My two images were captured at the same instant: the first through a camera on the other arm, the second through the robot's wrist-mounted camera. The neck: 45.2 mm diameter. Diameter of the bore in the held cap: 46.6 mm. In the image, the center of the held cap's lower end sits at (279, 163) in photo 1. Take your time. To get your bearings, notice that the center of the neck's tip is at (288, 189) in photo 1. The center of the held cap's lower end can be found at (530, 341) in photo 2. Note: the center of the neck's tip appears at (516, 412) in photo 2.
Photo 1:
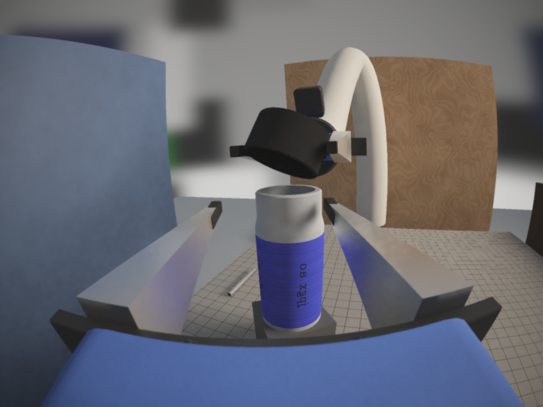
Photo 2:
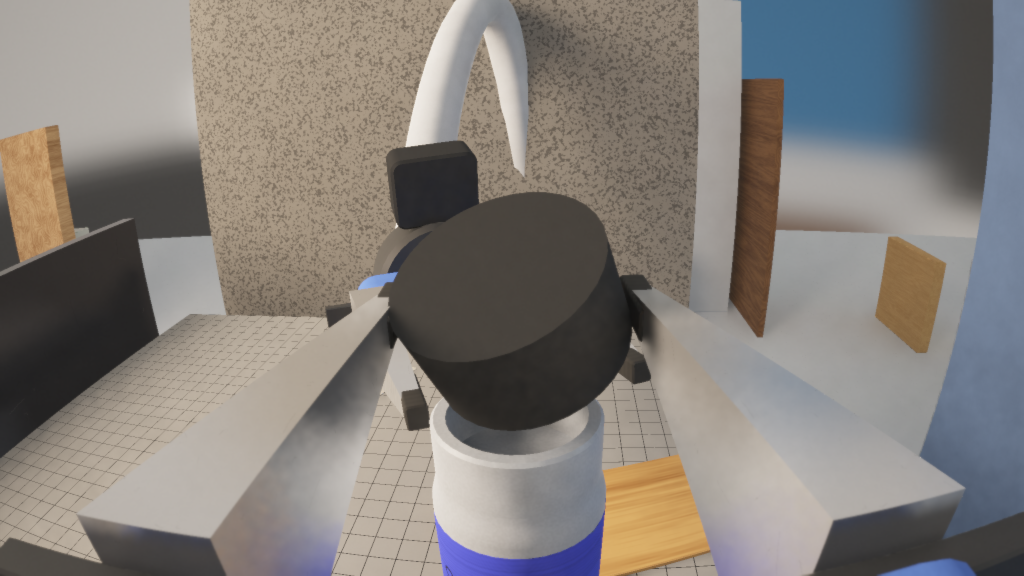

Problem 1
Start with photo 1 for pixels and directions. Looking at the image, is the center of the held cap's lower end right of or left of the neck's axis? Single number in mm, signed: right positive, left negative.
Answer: -4.9
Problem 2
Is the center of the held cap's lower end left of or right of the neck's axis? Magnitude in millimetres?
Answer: 4.9 mm left
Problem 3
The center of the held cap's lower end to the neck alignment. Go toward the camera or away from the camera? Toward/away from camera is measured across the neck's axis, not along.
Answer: Away
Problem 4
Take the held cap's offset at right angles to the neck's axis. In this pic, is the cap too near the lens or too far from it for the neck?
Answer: Too near
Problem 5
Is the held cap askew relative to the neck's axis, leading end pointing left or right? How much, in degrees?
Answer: 23° left
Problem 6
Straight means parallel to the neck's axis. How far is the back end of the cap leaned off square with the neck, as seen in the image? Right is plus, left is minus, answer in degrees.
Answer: 23°
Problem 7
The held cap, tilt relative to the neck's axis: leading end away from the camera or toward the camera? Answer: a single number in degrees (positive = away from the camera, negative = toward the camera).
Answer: -19
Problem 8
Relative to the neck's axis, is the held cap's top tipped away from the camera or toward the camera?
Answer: Away
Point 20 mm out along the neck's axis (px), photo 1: (287, 160)
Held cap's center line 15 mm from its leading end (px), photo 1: (287, 143)
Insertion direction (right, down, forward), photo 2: [0.03, 0.94, 0.34]
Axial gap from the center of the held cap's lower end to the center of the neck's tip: 18.3 mm
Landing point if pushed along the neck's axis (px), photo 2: (531, 404)
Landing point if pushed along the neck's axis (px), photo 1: (281, 190)
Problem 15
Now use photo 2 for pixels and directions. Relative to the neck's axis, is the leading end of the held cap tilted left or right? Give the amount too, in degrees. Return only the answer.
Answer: 18° right
